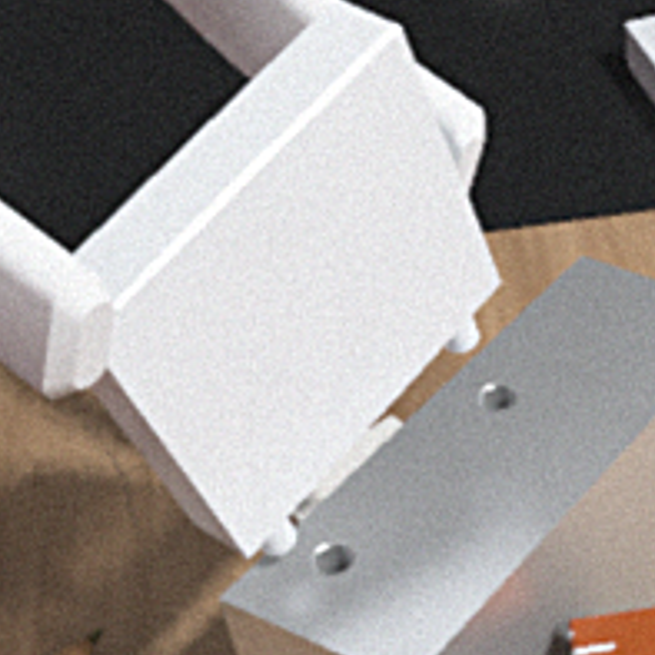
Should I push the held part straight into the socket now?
Not yet. Tilt the held part's tail end 10° right and 11° to the far side, pivoting on its bottom. Twist it 7° counterclockwise, as seen from its tail end. Move the held part 5 mm right. Then guide it straight in.
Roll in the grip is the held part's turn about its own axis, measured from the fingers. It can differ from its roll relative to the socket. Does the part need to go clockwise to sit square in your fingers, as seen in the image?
No
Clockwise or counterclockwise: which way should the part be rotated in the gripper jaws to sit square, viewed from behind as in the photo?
Counterclockwise
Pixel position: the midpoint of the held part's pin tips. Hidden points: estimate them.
(373, 439)
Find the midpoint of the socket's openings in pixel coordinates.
(419, 474)
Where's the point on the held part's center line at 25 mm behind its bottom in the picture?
(305, 316)
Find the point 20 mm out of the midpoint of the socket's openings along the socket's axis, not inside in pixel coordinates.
(394, 356)
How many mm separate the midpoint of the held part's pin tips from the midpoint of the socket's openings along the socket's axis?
8 mm
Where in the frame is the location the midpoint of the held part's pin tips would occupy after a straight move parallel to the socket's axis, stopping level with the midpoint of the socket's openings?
(383, 483)
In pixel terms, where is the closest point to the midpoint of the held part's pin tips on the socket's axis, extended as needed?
(410, 430)
